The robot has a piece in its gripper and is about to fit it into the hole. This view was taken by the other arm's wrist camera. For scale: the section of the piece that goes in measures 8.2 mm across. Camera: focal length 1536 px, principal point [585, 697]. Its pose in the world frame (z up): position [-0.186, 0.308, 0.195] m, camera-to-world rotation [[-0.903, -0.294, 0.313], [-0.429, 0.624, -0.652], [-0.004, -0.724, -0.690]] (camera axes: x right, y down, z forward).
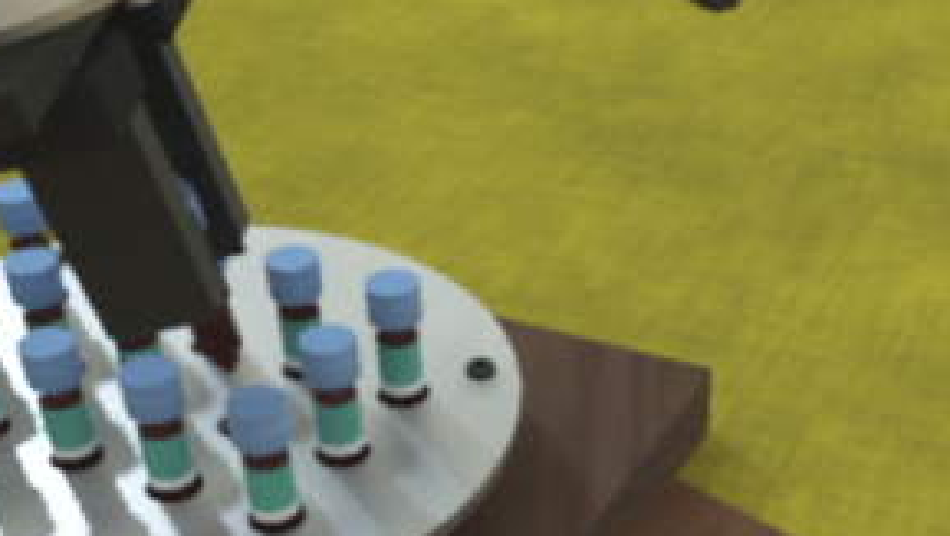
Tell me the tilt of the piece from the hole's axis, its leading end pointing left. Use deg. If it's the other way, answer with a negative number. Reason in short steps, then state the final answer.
Leading end at [231, 370]
10 mm back along its center line: [216, 333]
If it were straight, that would be at [222, 321]
The difference has a component of 8.0 px left
At about 5.74 px/mm, that's 8.0 / 5.74 = 1.4 mm
Its top leans asin(1.4 / 10) = 8° that way, so its leading end points right
=> -8
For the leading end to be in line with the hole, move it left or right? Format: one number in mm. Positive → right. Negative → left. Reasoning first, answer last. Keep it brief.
Leading end at [231, 370], hole at [243, 423]
Gap along the axis ≈ 12.1 mm
Pushed straight in, it lands at [242, 426]
Its miss has a component of 2.4 px left
Scale that way ≈ 5.4 px/mm
Offset = 2.4 / 5.4 = 0.4 mm
=> +0.4
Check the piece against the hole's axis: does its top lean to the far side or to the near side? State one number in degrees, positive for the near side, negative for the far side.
+17
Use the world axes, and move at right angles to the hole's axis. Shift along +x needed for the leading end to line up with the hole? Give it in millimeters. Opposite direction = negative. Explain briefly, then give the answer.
Move right ≈ 0.4 mm, along [-0.76, -0.65, 0.00]
Move to the far side ≈ 1.0 mm, along [0.65, -0.76, 0.00]
x: 0.4 × -0.76 + 1.0 × 0.65 = 0.3 mm
=> +0.3
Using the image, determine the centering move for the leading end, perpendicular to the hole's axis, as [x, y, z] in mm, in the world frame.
[0.3, -1.0, 0.0]
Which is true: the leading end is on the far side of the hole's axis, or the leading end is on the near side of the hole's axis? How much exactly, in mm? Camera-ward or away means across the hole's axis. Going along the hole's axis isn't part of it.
1.0 mm to the near side
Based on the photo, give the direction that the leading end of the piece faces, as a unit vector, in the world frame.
[0.08, -0.32, -0.95]
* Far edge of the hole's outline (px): [241, 409]
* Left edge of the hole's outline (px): [217, 427]
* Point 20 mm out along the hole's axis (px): [226, 329]
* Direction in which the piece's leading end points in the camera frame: [0.06, 0.46, 0.88]
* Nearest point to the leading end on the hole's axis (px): [233, 367]
